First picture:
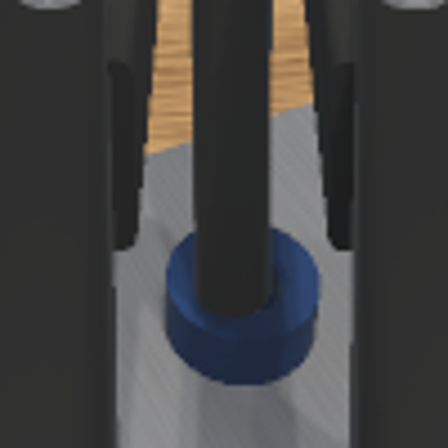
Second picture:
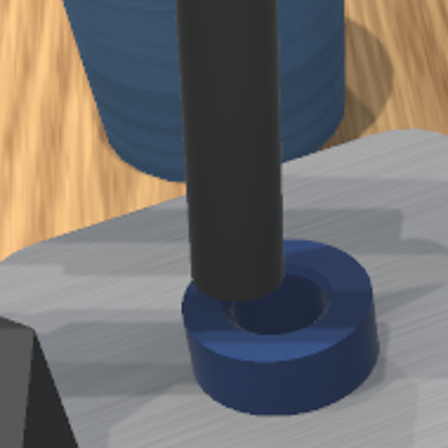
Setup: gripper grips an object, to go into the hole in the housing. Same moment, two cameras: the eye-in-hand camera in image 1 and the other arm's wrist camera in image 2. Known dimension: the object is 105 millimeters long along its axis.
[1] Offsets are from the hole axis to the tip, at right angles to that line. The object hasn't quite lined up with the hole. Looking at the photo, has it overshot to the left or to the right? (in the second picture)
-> It has overshot to the left.

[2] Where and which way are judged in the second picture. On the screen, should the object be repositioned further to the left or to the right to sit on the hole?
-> It should be repositioned further to the right.

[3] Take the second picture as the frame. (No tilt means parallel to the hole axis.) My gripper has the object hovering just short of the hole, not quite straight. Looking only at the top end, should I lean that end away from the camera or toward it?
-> Toward the camera.

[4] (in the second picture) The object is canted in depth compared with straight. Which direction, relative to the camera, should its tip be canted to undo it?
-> Away from the camera

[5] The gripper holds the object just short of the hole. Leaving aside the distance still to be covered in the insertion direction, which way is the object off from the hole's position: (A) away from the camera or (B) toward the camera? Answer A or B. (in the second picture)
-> A

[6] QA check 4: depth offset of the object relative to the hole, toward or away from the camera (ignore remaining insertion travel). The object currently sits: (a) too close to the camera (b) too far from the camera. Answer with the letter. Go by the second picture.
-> b

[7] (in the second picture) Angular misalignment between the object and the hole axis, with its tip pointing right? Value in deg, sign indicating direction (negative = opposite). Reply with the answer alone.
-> -6

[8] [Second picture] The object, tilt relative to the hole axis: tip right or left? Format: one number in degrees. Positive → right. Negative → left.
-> -6
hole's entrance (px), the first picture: (243, 277)
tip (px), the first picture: (232, 289)
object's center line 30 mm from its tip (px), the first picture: (231, 57)
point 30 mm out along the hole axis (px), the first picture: (261, 66)
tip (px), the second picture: (237, 274)
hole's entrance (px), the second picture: (277, 298)
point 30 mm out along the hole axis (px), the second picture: (233, 21)
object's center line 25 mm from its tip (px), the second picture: (228, 36)
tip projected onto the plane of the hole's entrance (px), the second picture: (240, 289)
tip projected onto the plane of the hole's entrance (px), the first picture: (231, 301)

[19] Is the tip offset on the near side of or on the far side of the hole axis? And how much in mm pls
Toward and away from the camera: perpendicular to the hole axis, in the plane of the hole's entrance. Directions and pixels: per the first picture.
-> near side, 3.8 mm

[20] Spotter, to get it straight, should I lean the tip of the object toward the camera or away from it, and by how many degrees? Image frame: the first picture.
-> Away from the camera, 5°

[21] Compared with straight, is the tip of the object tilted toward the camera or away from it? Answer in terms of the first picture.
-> The tip is tilted 5° toward the camera.
